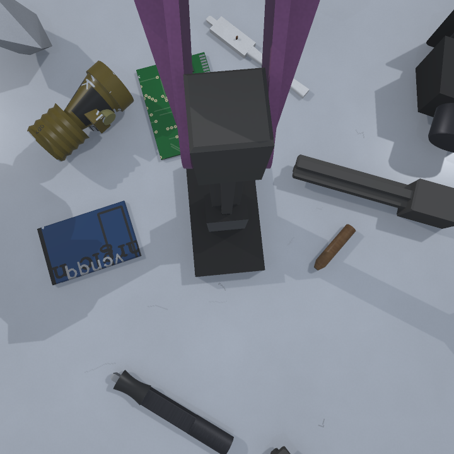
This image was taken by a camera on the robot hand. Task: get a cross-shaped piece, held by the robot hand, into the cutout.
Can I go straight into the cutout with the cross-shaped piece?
Yes. It's lined up and straight, so guide it straight in.
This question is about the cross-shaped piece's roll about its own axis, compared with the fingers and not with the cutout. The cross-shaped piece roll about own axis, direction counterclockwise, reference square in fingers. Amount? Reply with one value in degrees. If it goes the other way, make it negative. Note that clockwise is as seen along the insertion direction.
+6
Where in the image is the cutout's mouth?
(225, 200)
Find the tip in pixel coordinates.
(225, 200)
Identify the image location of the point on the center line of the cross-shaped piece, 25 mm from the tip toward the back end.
(225, 187)
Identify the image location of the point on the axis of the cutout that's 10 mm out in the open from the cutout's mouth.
(225, 196)
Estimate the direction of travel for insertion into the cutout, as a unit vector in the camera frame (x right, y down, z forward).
[-0.01, 0.14, 0.99]
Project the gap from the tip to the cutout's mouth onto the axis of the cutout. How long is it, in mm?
Can't tell exactly when looking along the axis: probably 0 to 8 mm. A side view would settle it.
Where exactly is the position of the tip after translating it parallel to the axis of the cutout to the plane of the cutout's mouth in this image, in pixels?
(225, 200)
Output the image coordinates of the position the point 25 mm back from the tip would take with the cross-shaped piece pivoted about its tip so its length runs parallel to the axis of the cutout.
(225, 188)
